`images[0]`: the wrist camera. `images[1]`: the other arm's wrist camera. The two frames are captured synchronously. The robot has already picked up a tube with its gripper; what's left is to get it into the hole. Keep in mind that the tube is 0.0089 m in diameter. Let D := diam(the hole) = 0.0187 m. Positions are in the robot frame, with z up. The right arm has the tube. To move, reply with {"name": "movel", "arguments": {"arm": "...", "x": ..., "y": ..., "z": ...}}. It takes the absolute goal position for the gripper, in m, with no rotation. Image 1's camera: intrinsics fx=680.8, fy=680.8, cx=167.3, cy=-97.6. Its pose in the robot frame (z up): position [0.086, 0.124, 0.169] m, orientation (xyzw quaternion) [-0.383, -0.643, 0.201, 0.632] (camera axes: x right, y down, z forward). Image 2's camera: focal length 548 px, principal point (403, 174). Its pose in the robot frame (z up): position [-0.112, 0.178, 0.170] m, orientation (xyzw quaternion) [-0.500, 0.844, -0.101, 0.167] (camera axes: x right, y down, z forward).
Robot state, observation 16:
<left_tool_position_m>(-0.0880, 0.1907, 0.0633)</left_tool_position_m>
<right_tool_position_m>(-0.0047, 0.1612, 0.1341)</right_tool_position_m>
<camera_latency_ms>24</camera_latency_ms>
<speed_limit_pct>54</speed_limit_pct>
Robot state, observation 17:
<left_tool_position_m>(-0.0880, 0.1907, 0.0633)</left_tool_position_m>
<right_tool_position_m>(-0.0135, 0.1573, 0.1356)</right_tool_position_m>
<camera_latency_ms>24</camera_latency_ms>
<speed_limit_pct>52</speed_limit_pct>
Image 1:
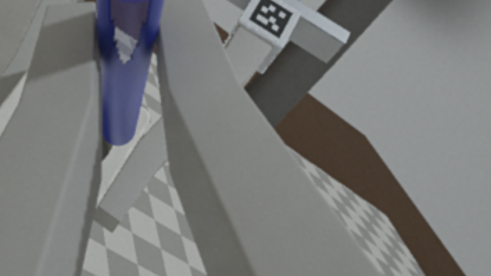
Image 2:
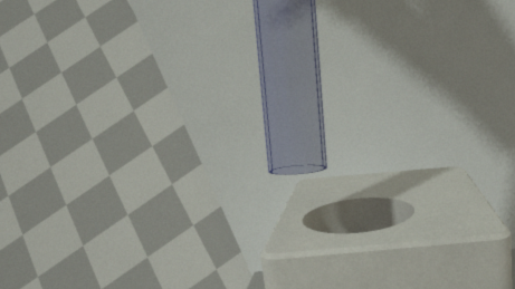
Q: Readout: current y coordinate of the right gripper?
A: 0.1573
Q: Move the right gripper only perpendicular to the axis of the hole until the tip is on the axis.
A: {"name": "movel", "arguments": {"arm": "right", "x": -0.0136, "y": 0.1494, "z": 0.1301}}
